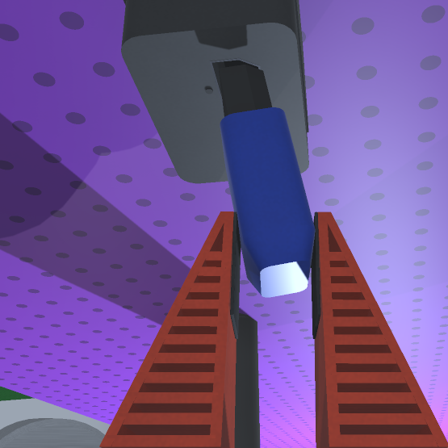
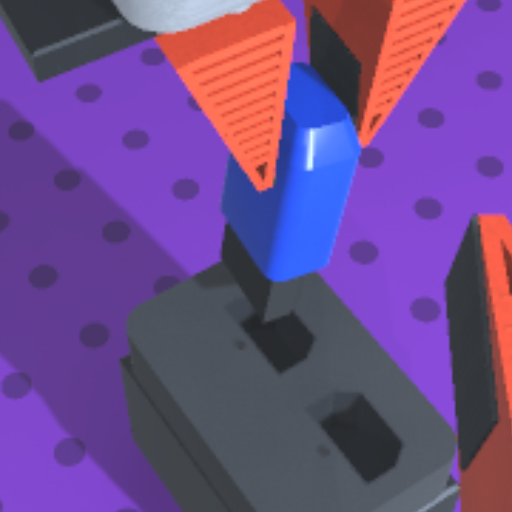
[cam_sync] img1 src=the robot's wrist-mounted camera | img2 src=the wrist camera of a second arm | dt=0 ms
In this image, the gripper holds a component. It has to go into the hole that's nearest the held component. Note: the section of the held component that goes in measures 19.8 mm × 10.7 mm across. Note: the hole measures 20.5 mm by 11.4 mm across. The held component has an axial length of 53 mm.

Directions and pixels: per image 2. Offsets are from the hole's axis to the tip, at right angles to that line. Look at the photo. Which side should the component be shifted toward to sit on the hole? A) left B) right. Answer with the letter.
B

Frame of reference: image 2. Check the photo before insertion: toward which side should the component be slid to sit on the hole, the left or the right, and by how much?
The right, 2.7 mm

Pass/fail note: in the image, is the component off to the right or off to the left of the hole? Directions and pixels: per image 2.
Off to the left

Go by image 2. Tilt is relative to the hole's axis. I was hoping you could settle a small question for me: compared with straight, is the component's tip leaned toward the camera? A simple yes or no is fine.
Yes

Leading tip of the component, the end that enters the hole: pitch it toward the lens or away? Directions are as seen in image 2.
Away

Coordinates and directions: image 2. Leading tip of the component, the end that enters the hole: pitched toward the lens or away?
Toward the lens

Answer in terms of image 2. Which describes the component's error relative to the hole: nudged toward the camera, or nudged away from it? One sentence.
It's nudged away from the camera.

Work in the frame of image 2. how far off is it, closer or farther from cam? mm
farther, 6.5 mm

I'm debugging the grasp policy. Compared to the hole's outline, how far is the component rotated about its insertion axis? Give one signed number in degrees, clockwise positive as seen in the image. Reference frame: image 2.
6°

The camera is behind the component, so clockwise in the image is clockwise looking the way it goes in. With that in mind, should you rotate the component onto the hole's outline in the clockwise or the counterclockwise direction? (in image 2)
Rotate it in the counterclockwise direction.

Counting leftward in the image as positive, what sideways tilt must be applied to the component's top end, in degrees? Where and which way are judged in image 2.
8°
